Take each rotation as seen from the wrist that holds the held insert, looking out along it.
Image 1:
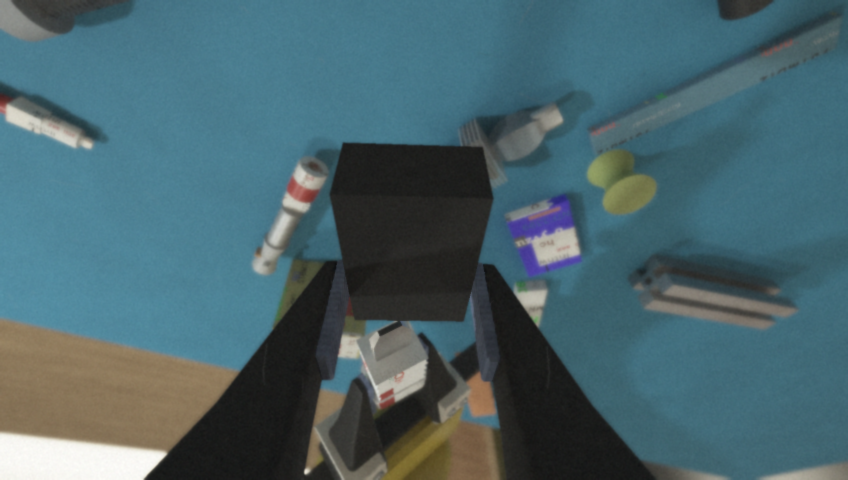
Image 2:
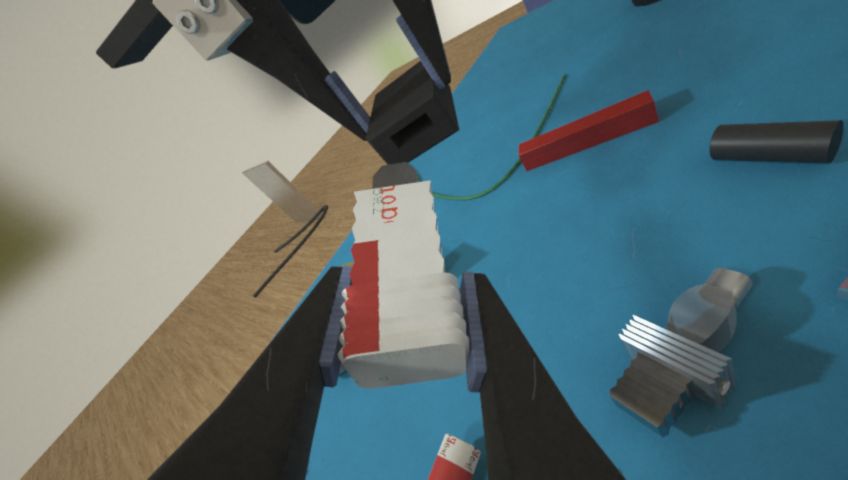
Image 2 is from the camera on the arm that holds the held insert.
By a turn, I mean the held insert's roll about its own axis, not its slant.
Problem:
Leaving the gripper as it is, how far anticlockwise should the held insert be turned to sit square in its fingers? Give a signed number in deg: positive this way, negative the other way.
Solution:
-10
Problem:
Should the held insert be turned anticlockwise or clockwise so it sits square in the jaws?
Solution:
clockwise
